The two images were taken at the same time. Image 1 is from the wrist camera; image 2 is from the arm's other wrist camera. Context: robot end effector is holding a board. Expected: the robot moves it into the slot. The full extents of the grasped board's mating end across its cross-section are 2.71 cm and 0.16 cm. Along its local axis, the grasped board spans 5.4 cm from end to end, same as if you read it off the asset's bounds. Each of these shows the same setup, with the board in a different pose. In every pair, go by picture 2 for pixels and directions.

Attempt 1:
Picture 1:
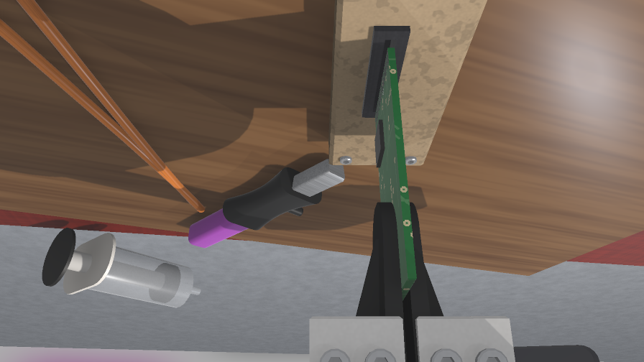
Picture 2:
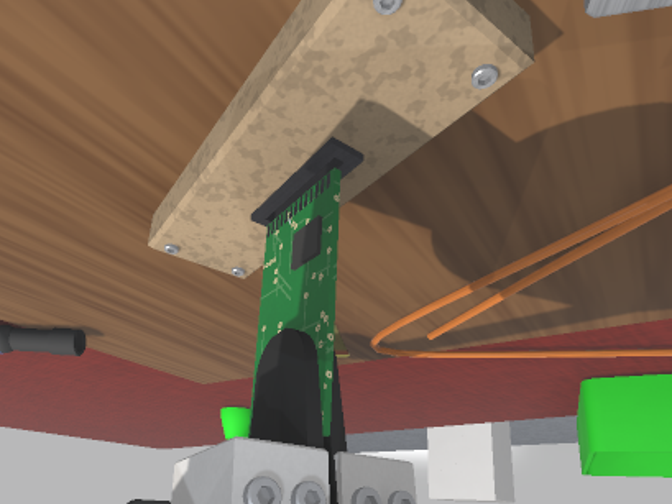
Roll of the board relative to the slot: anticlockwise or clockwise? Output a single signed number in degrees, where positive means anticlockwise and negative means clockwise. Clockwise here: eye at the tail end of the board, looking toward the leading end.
0

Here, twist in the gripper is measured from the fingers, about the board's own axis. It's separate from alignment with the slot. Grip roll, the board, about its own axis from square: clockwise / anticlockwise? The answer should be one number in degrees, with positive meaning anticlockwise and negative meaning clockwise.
0

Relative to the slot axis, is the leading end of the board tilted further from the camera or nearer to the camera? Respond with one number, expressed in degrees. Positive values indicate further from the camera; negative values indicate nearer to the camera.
0

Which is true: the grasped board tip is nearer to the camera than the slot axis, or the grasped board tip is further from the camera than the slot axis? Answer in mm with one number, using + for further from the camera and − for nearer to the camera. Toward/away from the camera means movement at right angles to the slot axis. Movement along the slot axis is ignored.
0

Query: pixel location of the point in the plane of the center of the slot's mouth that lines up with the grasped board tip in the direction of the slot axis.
(301, 193)

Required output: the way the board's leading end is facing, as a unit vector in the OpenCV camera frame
[0.06, -0.95, 0.29]

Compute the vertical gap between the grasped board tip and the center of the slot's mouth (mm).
2 mm

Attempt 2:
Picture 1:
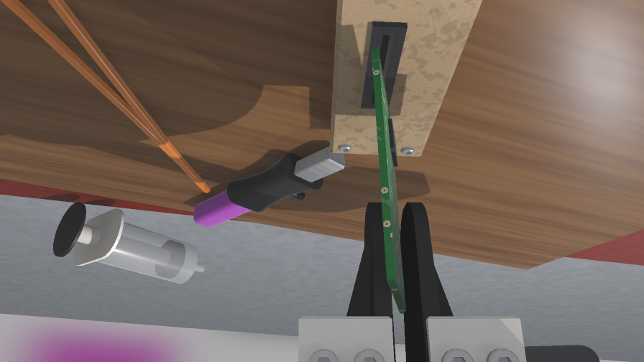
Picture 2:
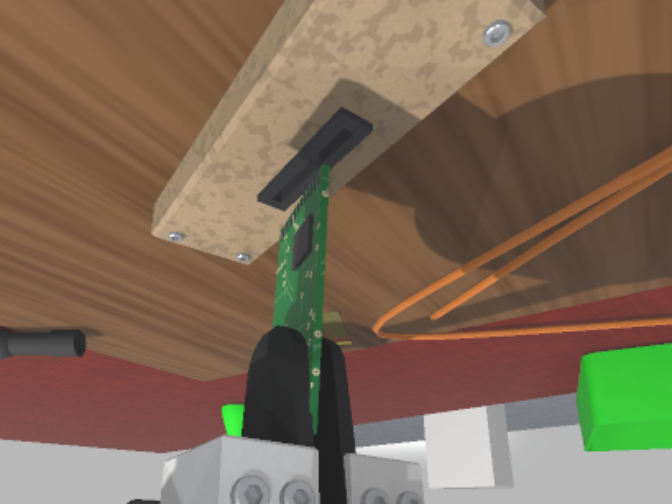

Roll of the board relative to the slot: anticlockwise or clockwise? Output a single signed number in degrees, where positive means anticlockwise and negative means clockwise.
14

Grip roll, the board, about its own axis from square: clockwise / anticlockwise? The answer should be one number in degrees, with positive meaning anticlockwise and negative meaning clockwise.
14

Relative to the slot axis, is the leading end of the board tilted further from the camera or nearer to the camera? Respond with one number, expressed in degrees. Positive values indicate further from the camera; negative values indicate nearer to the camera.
0

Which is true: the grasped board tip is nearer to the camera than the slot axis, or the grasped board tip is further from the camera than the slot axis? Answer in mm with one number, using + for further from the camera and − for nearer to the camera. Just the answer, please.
3

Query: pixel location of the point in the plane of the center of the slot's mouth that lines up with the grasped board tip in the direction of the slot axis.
(302, 177)

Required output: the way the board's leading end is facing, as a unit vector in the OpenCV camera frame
[0.06, -0.95, 0.29]

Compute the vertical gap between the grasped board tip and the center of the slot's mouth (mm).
6 mm
